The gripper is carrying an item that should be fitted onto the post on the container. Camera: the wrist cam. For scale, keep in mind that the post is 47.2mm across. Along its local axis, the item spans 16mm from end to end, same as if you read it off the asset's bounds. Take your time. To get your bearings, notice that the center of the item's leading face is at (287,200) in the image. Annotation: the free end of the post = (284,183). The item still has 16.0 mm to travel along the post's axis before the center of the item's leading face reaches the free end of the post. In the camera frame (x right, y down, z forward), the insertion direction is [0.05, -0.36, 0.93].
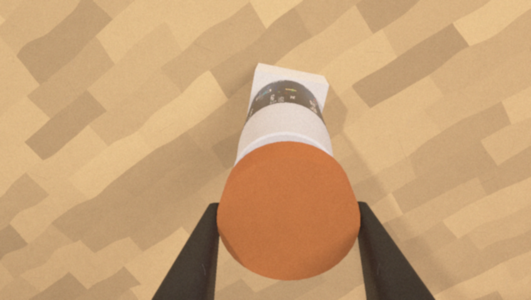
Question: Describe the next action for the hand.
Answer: Shift the item 0.0010 m to the left. Then guide it straight on.
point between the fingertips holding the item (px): (287,205)
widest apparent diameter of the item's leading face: 128 px
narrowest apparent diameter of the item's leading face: 112 px
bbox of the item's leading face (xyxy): [223, 140, 351, 253]
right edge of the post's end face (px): (336,183)
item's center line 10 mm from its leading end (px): (287,213)
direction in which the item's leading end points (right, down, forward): [0.05, -0.36, 0.93]
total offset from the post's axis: 0.0010 m
